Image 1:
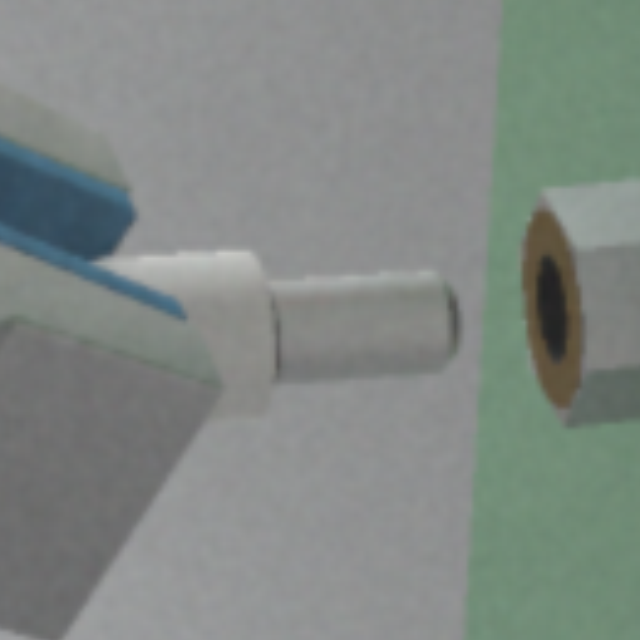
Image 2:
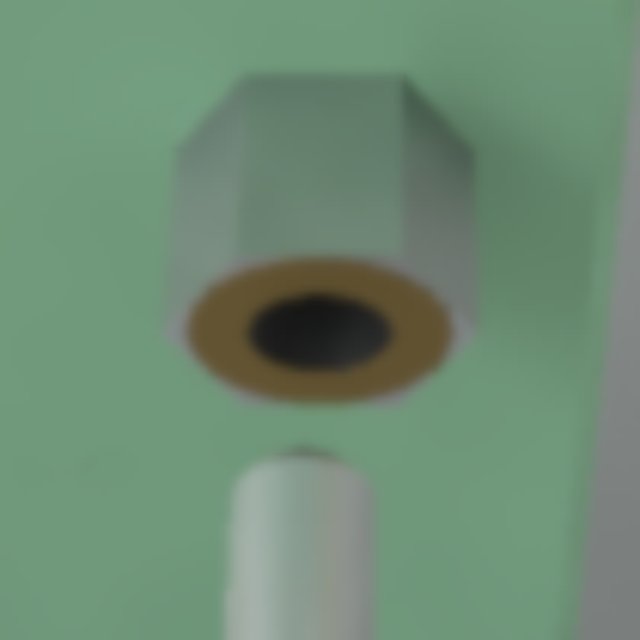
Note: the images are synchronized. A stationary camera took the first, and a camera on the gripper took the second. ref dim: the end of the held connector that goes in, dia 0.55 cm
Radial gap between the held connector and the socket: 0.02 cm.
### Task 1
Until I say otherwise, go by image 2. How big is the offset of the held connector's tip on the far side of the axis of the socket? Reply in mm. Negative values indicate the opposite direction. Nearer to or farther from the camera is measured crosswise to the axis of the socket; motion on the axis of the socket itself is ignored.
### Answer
0.4
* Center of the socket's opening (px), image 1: (552, 309)
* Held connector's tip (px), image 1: (449, 321)
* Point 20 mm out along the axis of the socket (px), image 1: (190, 347)
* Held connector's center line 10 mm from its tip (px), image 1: (270, 333)
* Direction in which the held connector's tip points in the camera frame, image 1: [0.95, -0.09, 0.29]
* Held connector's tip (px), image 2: (303, 477)
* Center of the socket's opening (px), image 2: (320, 333)
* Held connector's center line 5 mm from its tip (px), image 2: (300, 609)
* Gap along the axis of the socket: 5.6 mm
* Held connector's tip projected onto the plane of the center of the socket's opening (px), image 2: (308, 338)
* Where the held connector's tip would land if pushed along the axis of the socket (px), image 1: (549, 310)

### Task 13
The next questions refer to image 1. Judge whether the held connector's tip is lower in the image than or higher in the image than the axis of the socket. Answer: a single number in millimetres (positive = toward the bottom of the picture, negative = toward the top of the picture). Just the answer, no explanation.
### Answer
0.1
